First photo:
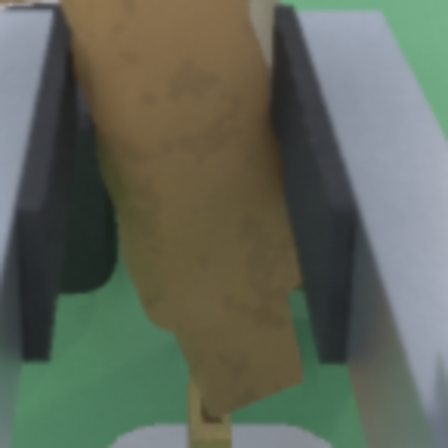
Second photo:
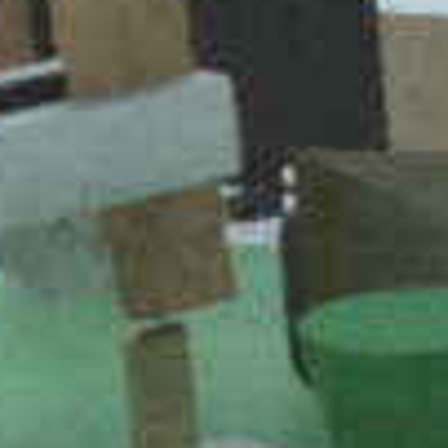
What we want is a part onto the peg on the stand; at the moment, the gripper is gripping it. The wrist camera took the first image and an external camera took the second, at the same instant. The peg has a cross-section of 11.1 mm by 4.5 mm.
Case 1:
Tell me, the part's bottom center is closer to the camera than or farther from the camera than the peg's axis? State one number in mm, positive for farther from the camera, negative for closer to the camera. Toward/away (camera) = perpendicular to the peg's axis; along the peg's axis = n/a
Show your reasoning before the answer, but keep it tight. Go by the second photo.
The second photo: bottom at (182, 309), peg at (153, 326)
The first photo: bottom at (230, 344), peg at (209, 391)
Let g be the gap along the axis, d the offset away from the second photo's camera, and s the offset to the right in the second photo
s ≈ 5.3 mm
In the second photo it looks 2.4 mm out along the axis: 0.97 g + 0.26 d = 2.4
In the first photo it looks 2.5 mm across the axis (right is positive): -0.91 d + 0.4 s = 2.5
Solving: g = 2.6 mm, d = -0.4 mm
Answer: -0.4
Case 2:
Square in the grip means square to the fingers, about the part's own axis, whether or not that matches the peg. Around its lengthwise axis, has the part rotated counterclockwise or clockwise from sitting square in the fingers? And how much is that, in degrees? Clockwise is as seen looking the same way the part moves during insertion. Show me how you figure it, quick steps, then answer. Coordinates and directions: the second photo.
Across its bottom, its midline runs from (145, 320) to (218, 298)
Square in the fingers, that would run from (136, 321) to (226, 297)
So it's rolled about 16° counterclockwise
Answer: 16 degrees counterclockwise
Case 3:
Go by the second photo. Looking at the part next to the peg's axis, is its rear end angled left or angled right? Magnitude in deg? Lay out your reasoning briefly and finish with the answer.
Bottom at (182, 309)
50 mm back along its center line: (122, 33)
If it were straight, that would be at (153, 31)
The difference has a component of 31.5 px left
At about 5.75 px/mm, that's 31.5 / 5.75 = 5.5 mm
Its rear end leans asin(5.5 / 50) = 6° that way, so its bottom points right
Answer: 6 degrees left
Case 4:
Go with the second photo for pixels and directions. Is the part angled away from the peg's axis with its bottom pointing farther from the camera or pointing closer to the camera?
Closer
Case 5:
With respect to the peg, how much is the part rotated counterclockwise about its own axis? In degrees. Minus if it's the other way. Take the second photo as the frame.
16
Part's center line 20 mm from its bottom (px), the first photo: (199, 209)
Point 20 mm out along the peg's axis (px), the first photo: (211, 248)
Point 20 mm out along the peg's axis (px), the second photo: (142, 216)
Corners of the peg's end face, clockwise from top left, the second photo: (128, 330), (171, 319), (178, 321), (135, 332)
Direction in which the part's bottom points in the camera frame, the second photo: [0.21, 0.98, 0.02]
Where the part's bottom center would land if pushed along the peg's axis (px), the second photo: (183, 323)
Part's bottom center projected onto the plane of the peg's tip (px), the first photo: (230, 362)
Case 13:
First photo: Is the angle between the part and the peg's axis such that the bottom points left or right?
Right
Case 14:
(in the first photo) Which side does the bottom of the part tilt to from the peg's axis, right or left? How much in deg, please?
12 degrees right
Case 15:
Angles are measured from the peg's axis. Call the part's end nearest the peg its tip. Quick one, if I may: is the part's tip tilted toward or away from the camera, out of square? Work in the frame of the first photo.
Away
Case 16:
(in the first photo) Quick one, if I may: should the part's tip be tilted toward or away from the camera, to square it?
Toward
